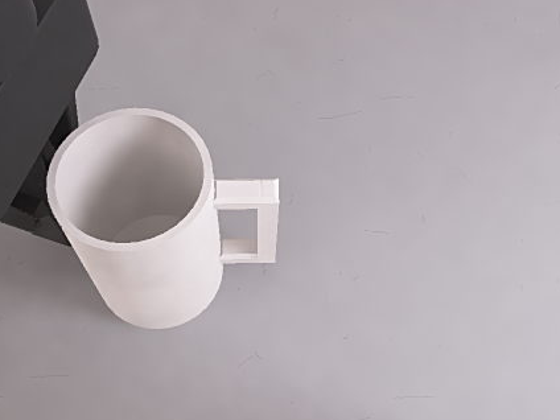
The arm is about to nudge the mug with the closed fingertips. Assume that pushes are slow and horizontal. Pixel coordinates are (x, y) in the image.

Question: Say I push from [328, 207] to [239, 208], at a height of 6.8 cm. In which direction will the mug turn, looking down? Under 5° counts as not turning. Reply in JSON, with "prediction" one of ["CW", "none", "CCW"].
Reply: {"prediction": "none"}
